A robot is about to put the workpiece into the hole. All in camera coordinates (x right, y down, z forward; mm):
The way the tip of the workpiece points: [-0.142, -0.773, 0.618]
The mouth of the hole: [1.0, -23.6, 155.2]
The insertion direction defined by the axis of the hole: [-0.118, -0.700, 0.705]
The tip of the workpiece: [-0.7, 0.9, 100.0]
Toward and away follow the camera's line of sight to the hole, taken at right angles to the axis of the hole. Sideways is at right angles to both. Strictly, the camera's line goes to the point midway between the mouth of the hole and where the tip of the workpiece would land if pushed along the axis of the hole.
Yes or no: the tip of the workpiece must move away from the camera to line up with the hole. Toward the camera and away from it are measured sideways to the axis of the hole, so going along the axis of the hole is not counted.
yes
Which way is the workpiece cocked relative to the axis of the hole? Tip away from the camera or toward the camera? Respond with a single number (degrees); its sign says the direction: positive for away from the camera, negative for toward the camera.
-6.6
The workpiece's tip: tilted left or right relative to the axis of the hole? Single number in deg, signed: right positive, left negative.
-0.5
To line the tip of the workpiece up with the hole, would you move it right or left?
right
